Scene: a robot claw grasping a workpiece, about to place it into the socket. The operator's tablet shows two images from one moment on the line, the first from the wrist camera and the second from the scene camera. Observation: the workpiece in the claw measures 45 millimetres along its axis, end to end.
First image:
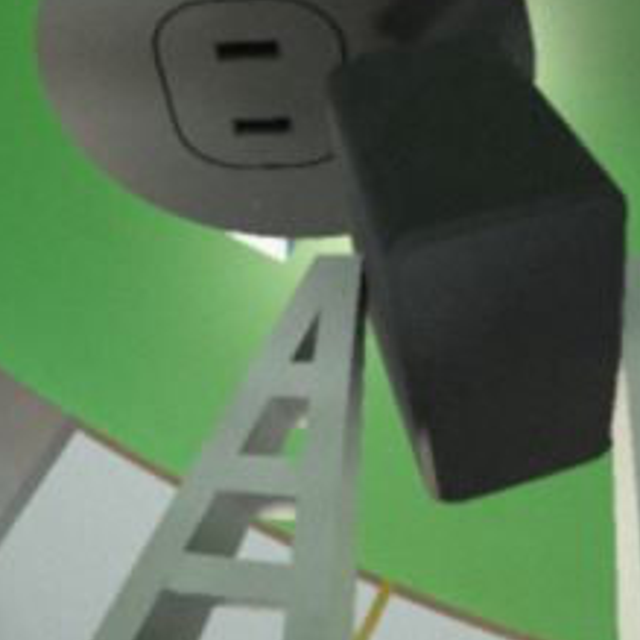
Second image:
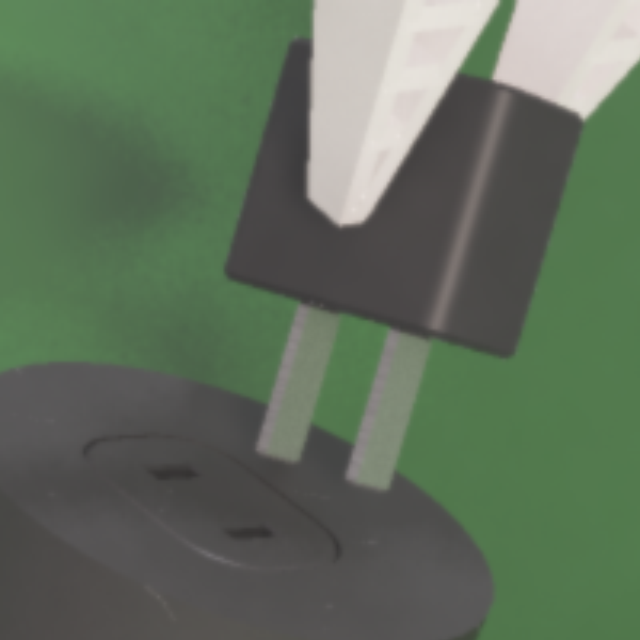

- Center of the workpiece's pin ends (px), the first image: x=388, y=101
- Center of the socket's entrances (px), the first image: x=255, y=90
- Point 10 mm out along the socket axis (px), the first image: x=248, y=153
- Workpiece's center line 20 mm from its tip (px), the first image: x=434, y=195
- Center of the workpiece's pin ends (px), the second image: x=320, y=473
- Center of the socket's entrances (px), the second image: x=212, y=500
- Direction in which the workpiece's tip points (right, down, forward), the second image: [-0.28, 0.95, 0.12]
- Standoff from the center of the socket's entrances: 2.6 mm
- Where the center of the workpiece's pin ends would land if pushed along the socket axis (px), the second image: x=312, y=493
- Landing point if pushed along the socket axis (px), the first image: x=388, y=86
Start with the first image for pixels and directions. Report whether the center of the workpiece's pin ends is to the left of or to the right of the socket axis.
Right
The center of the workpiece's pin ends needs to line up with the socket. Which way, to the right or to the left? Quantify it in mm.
Left, 15.9 mm
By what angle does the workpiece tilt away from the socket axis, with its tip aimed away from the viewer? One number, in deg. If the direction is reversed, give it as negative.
18
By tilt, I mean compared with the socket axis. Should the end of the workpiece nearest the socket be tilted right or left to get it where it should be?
right
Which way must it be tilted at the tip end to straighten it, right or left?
right
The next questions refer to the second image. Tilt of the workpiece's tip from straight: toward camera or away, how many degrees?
Toward, 20°
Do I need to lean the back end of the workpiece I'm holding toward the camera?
Yes.
